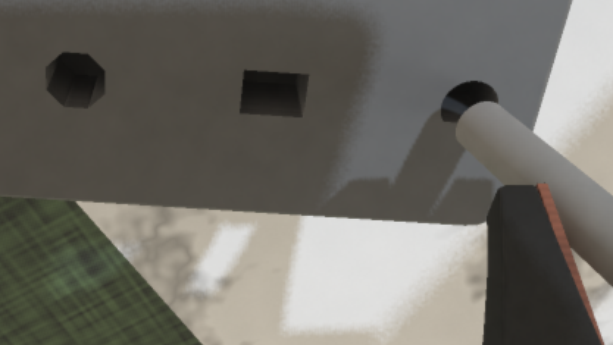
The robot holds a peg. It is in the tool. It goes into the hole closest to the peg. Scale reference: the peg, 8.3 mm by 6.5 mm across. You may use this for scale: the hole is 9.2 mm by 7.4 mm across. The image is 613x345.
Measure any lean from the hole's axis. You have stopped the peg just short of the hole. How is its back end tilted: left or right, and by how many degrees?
Right, 13.4°
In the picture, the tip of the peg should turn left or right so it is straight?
right
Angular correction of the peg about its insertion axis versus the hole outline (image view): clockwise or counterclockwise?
clockwise
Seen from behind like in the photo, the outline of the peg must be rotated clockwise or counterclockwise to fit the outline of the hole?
clockwise
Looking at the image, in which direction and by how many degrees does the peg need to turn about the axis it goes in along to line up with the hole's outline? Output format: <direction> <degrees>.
clockwise 4.0
